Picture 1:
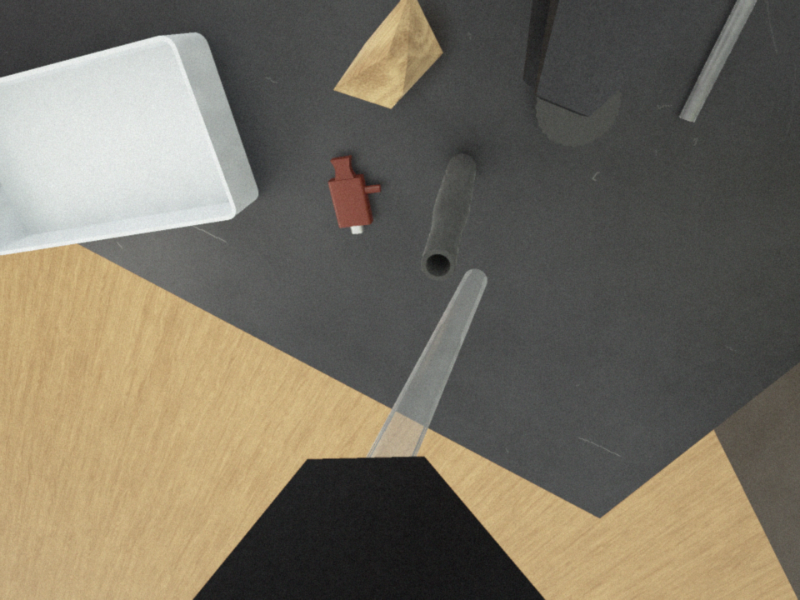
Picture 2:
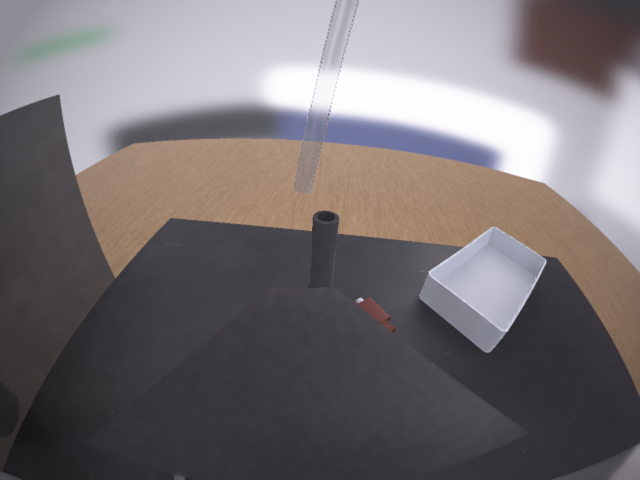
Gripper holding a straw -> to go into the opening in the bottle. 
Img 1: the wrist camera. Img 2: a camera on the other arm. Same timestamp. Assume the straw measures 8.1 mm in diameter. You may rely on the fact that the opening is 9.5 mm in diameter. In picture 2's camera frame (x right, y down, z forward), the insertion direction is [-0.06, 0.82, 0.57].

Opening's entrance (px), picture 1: (437, 265)
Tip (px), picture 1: (475, 280)
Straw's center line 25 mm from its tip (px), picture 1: (462, 307)
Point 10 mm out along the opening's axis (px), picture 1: (435, 277)
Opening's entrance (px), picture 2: (326, 216)
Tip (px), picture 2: (302, 188)
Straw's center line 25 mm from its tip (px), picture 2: (314, 134)
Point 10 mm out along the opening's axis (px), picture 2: (327, 198)
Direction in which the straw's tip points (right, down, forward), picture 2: [-0.21, 0.76, 0.61]
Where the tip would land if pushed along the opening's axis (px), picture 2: (301, 226)
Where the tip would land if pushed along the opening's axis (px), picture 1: (477, 256)
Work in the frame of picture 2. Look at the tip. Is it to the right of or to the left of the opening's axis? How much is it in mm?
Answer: 11.6 mm left
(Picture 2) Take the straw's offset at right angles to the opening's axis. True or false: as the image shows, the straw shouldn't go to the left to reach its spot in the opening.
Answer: True
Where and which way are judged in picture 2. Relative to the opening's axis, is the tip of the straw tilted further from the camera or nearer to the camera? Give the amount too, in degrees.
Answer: 3.6 degrees further
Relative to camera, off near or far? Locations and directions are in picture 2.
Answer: Near
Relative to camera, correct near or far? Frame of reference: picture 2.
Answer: Far
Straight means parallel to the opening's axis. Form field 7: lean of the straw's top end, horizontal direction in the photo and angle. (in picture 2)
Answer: Right, 9.1°
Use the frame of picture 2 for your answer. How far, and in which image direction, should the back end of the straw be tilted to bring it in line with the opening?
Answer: 9.1° to the left
